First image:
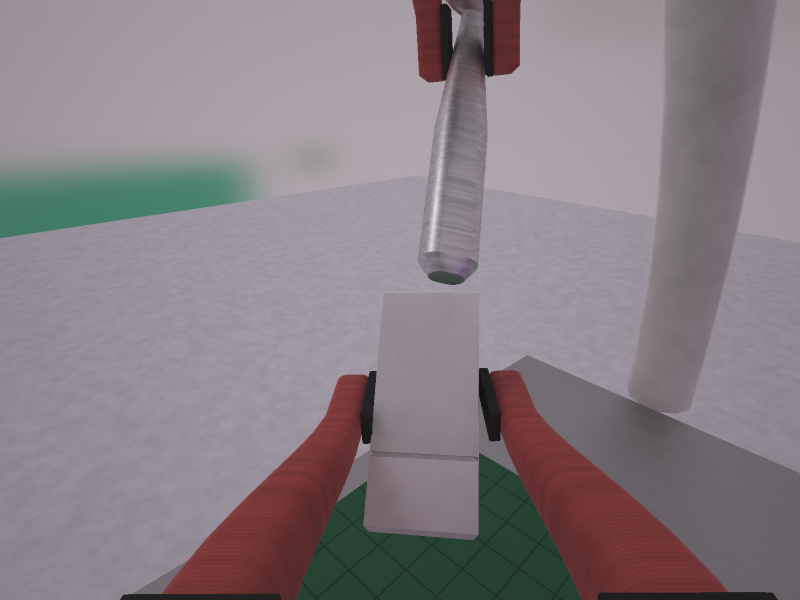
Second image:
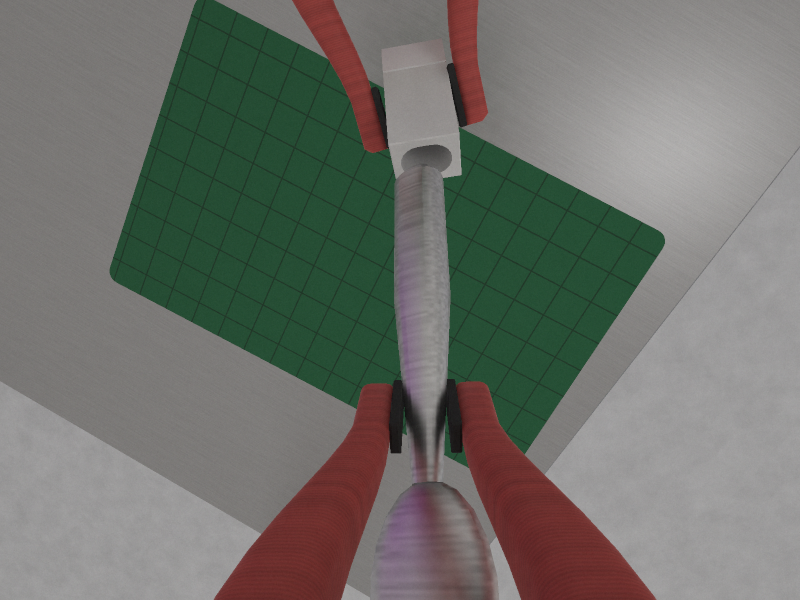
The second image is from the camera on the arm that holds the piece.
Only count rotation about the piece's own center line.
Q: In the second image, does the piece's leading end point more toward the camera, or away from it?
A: away
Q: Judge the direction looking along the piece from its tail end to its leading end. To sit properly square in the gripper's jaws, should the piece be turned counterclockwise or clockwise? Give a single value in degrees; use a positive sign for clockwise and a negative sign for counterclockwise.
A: 27
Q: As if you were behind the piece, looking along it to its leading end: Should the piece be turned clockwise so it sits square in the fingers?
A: yes
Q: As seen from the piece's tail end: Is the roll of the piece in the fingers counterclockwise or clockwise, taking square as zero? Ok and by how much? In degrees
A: counterclockwise, 27°
